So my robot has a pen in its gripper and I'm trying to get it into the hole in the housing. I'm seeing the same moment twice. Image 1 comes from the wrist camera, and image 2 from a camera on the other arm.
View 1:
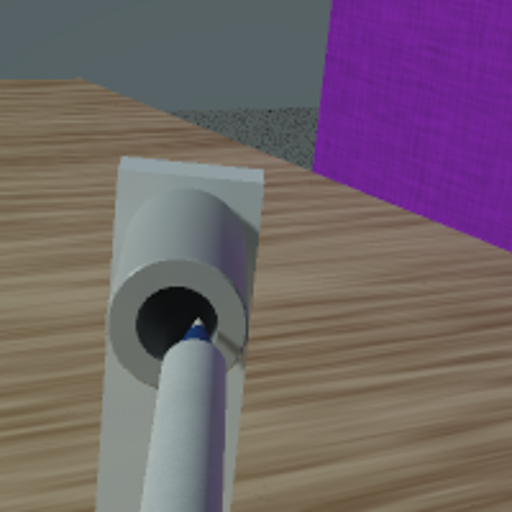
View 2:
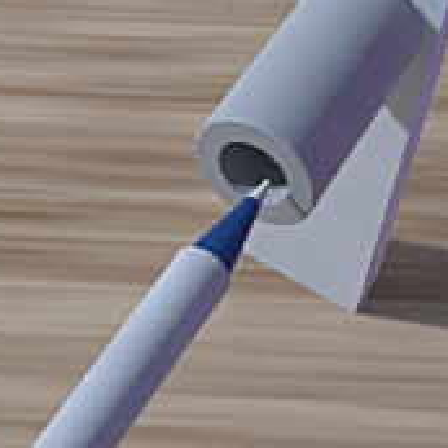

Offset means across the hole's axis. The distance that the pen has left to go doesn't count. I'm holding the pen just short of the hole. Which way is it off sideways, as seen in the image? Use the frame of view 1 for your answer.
Right.
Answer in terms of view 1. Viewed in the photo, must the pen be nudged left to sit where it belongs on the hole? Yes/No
Yes
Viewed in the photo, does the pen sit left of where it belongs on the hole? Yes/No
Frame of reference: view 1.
No
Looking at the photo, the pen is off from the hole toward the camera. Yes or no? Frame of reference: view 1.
Yes
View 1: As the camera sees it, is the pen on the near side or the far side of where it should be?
the near side
